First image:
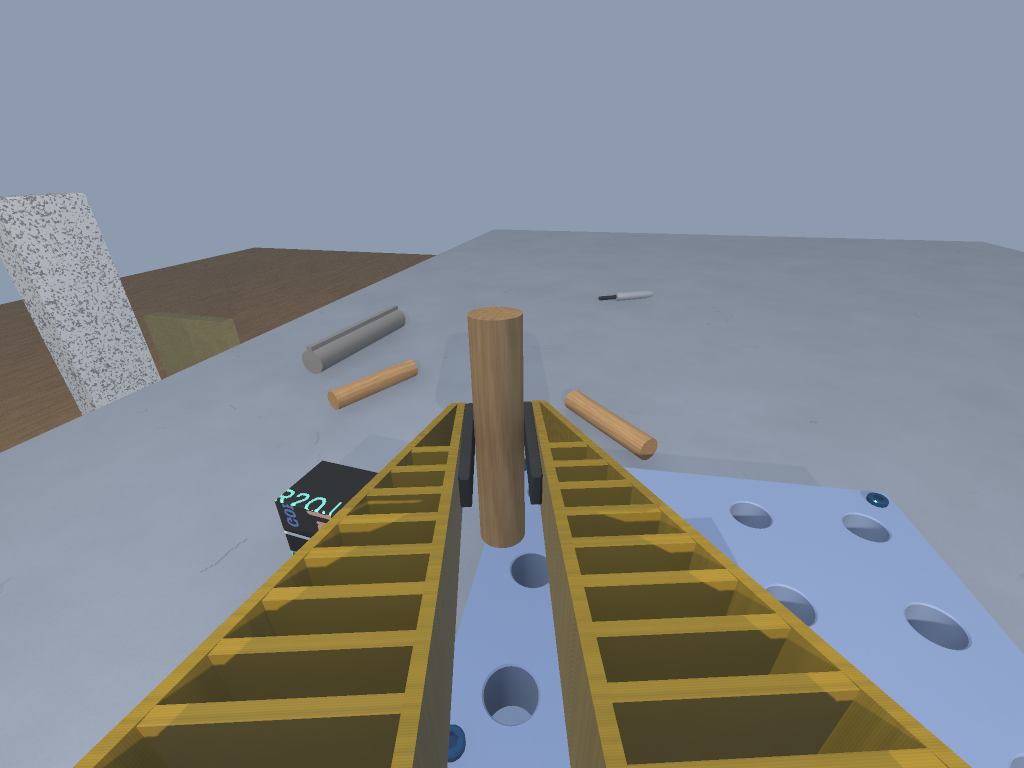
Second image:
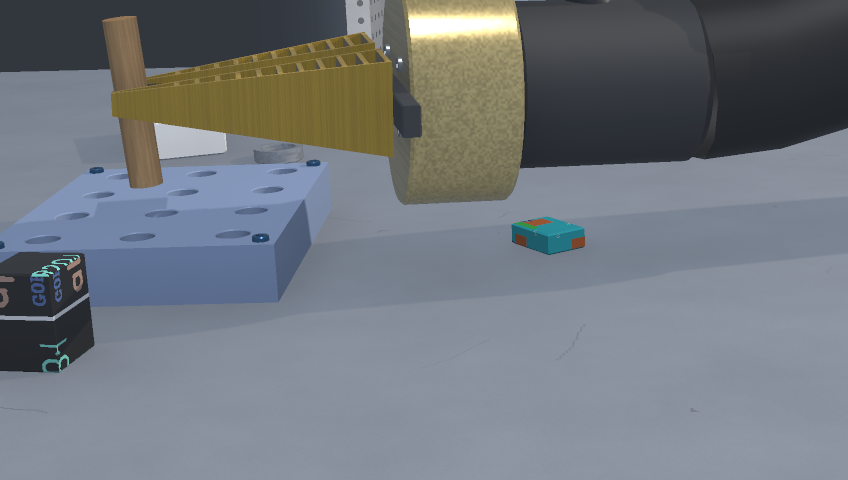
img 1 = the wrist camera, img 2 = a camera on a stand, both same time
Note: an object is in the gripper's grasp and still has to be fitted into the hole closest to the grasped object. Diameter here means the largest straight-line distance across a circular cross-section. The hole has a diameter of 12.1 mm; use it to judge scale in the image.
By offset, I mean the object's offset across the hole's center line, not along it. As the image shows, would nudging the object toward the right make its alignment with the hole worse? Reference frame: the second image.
Yes
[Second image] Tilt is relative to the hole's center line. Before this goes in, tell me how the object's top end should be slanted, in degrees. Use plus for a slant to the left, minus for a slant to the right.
-3.5°
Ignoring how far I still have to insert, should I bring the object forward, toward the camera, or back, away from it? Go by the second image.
I should bring it back.
